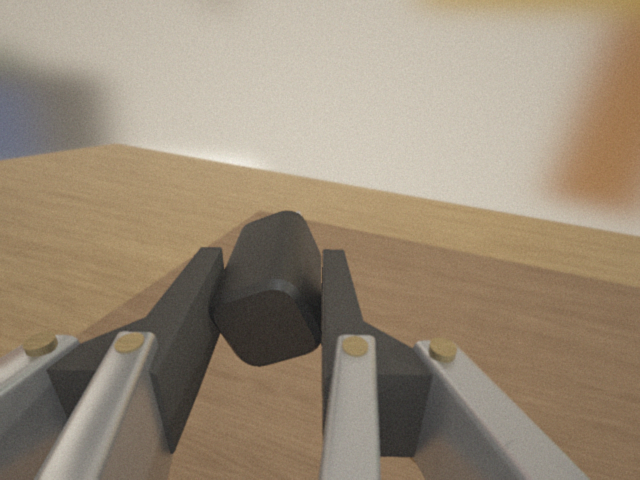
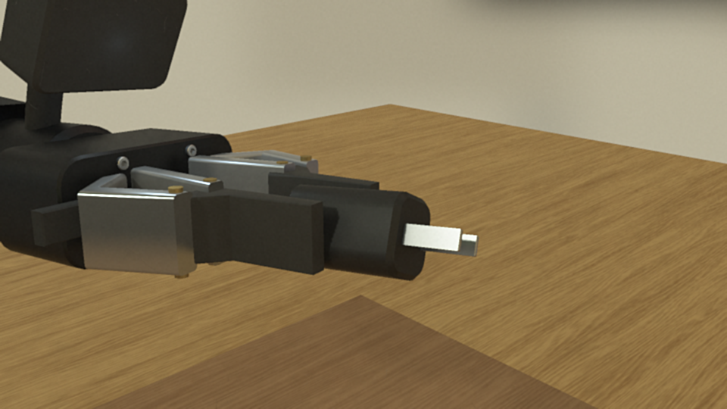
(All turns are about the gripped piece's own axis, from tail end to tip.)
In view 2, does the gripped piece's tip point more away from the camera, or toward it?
Toward

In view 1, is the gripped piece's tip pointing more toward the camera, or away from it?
Away

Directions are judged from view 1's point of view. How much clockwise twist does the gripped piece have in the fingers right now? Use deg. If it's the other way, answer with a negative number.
-23
